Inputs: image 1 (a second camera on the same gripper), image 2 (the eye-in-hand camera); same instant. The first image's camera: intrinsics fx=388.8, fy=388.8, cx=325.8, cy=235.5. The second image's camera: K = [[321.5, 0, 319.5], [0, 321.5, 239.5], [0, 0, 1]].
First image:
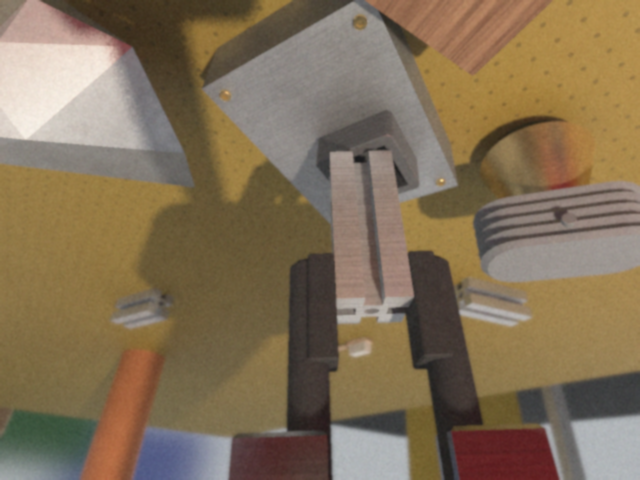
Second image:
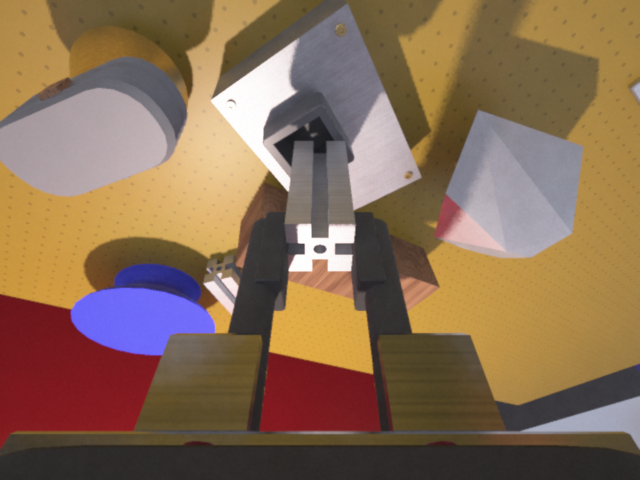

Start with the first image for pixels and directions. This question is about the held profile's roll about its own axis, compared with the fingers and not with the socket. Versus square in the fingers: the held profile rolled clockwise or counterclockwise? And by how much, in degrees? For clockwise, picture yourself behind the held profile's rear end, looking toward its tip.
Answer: 0 degrees
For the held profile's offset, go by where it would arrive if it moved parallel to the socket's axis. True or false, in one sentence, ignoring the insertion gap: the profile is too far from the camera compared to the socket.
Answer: False, it is not too far from the camera.
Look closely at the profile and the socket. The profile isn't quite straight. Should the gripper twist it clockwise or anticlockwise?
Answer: anticlockwise
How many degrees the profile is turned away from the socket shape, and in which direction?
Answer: 30° clockwise
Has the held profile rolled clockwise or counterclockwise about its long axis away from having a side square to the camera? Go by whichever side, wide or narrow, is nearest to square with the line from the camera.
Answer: Clockwise
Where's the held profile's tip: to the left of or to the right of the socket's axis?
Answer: Left
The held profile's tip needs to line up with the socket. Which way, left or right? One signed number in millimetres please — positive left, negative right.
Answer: -3.6
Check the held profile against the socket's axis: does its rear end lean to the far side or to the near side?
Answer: Far side
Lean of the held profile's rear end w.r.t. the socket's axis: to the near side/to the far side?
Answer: Far side
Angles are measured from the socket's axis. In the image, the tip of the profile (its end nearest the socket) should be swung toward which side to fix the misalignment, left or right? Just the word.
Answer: right
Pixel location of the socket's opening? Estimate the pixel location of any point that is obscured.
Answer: [368, 175]
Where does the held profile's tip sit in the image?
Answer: [358, 171]
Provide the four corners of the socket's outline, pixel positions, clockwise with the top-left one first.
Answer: [327, 166], [384, 145], [408, 184], [355, 201]
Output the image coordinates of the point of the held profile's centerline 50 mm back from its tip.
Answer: [371, 308]
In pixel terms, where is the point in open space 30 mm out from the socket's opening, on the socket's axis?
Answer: [369, 246]
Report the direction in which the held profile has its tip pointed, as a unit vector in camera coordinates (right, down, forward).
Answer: [-0.03, -0.86, 0.52]
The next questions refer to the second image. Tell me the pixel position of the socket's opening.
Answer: [310, 151]
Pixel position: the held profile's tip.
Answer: [319, 163]
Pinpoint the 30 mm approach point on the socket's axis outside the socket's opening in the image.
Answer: [315, 197]
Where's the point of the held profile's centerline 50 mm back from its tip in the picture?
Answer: [319, 247]
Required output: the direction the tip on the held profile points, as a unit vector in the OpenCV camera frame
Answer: [0.00, -0.69, 0.73]
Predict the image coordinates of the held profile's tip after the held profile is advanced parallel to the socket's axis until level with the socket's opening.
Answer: [319, 160]
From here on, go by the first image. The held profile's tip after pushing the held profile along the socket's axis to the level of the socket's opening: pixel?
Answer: [358, 166]
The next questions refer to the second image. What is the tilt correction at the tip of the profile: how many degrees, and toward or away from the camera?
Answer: 3° toward the camera
